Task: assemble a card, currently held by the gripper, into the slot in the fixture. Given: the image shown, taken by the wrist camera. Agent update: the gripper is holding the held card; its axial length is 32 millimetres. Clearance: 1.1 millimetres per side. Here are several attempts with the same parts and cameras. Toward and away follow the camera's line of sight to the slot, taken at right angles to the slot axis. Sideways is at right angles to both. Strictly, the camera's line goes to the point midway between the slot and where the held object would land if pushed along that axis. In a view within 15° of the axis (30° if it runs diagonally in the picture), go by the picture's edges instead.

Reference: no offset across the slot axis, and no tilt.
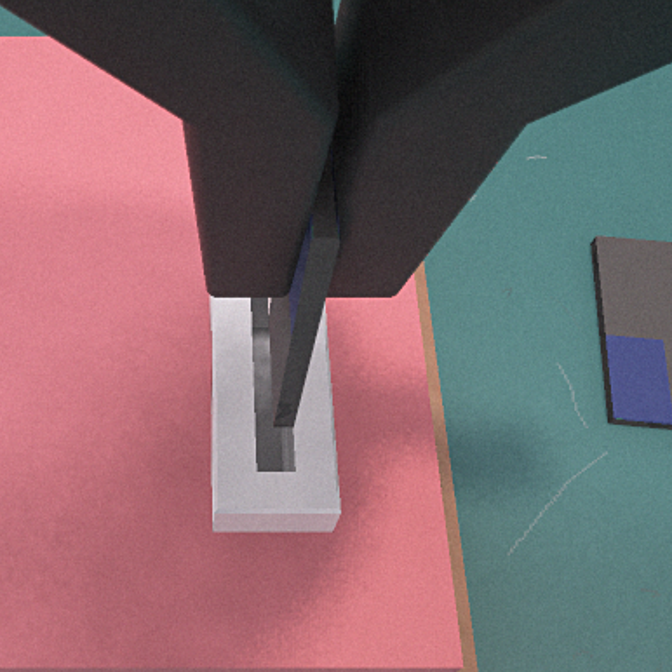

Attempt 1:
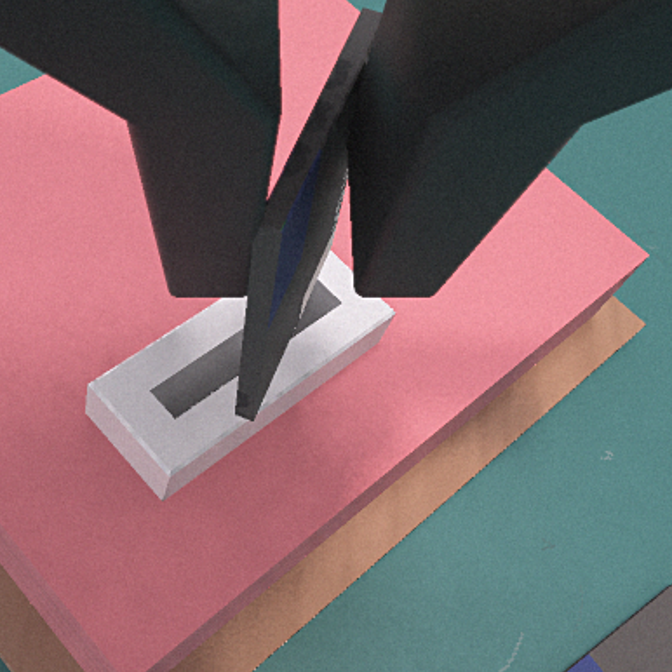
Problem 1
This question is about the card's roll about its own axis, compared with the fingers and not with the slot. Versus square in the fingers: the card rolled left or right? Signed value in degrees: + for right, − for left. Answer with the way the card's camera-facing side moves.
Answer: -24

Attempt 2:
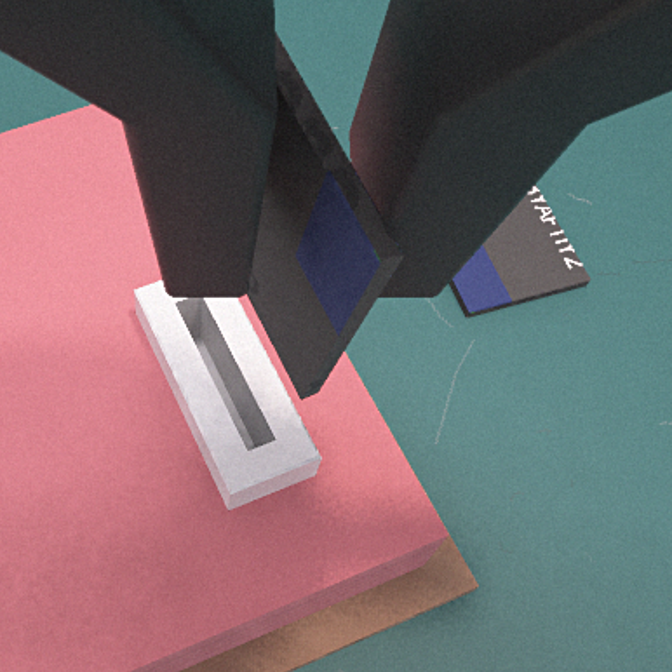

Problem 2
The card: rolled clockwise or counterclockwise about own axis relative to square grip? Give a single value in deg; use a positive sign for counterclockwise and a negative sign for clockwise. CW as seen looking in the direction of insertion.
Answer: 25

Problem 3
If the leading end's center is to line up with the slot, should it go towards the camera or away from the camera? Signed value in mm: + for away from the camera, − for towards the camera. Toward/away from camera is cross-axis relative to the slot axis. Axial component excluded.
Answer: 8.2

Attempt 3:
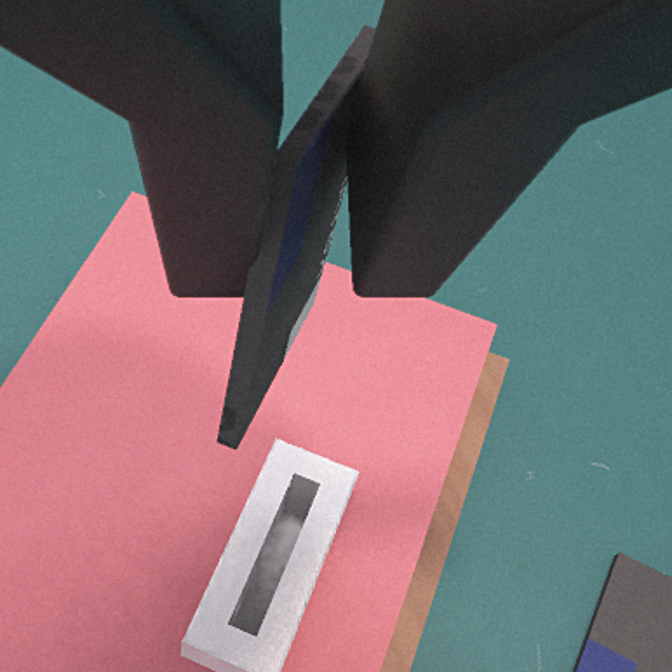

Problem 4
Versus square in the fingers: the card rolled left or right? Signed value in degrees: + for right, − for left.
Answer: -24

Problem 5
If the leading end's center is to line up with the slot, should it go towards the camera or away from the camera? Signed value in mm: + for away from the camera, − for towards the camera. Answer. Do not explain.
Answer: 0.0

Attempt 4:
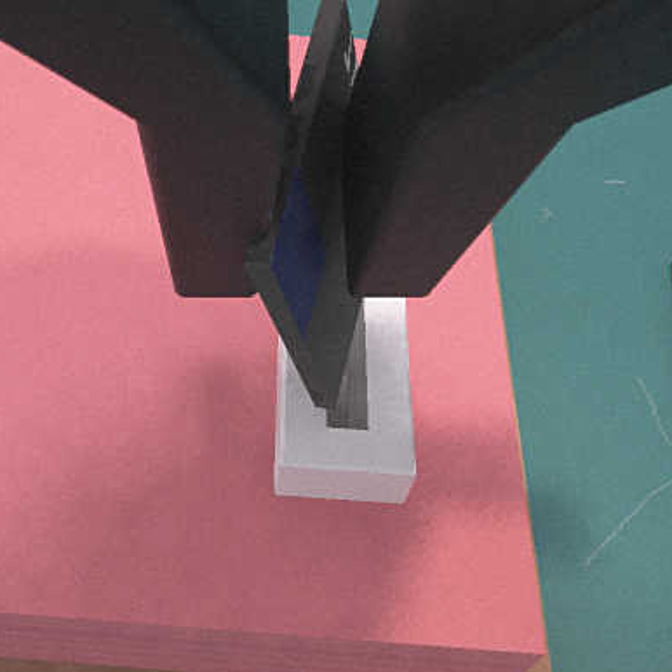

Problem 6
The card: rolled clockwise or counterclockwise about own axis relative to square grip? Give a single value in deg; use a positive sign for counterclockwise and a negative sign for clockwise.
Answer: -17

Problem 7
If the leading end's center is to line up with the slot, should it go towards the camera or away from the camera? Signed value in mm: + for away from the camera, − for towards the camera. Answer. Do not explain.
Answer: -0.2

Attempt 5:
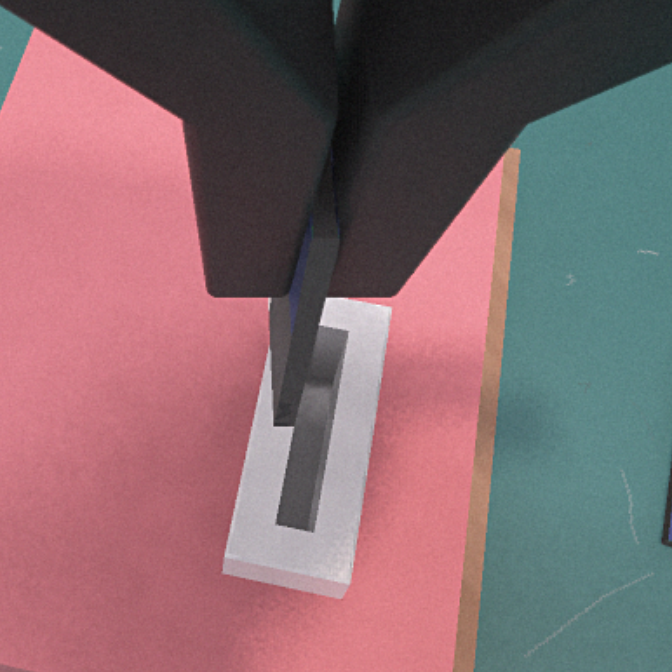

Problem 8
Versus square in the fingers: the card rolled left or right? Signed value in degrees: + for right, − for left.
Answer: 0

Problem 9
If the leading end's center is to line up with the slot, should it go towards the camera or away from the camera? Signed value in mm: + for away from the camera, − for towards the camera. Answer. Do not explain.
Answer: -5.1

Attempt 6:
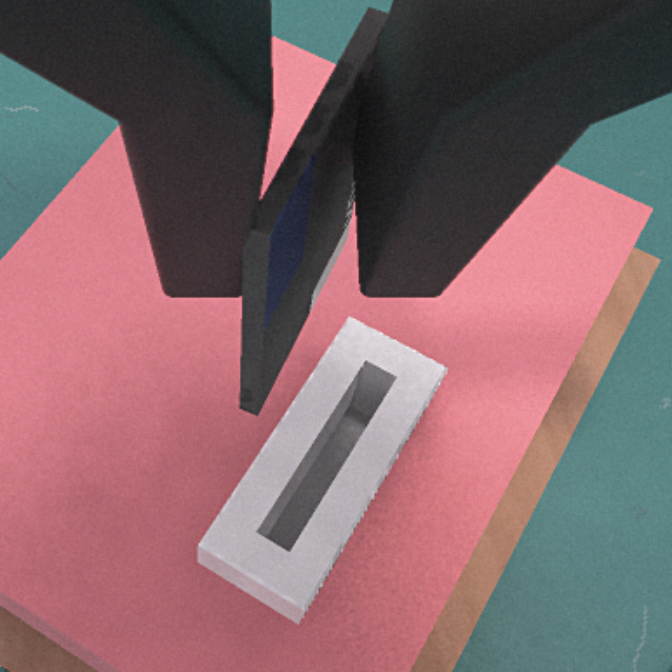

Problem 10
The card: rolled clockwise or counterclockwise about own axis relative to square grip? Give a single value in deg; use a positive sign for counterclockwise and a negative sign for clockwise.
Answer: -26

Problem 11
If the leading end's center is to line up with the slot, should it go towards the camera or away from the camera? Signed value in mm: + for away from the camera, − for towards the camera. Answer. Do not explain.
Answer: -7.8

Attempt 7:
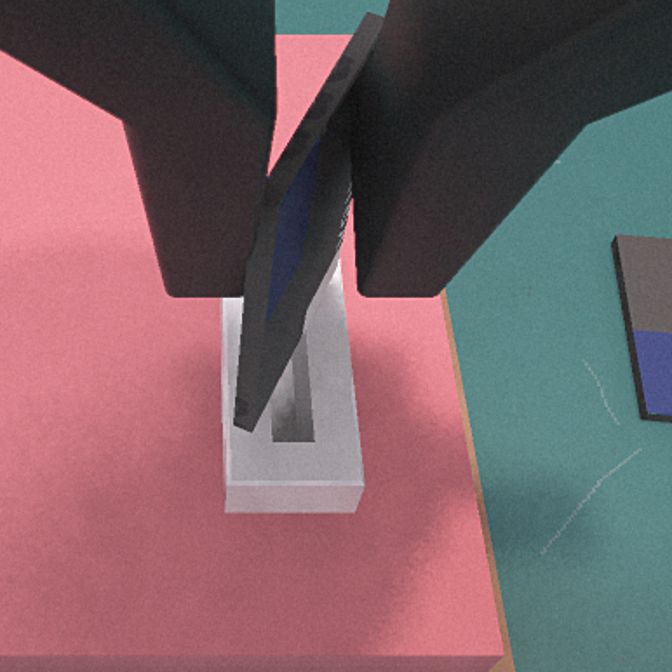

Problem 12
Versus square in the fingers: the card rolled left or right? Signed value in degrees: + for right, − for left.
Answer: -26

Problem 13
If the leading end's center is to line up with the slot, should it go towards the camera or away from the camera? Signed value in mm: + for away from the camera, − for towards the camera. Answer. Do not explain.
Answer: 1.9
